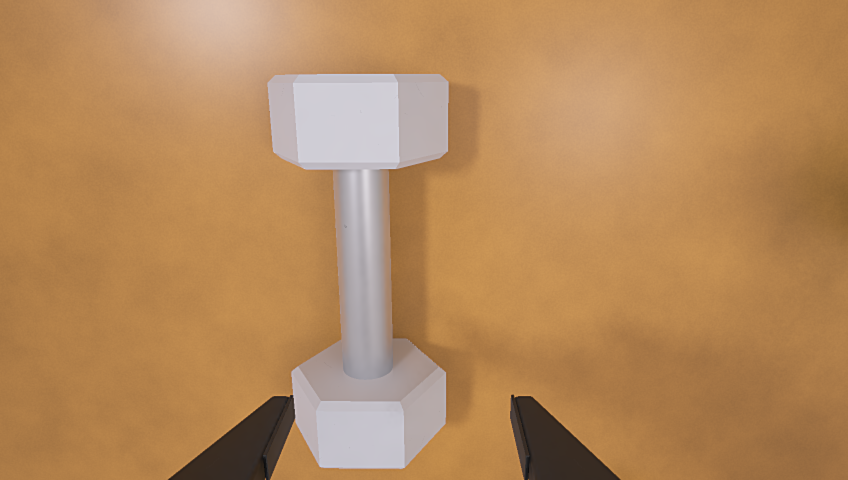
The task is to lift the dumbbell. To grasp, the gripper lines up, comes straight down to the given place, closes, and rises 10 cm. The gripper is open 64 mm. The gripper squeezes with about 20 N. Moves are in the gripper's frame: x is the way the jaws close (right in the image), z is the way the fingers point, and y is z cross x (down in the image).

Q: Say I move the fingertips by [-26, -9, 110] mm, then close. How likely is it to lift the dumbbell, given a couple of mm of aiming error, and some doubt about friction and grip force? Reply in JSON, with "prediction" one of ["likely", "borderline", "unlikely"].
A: {"prediction": "likely"}
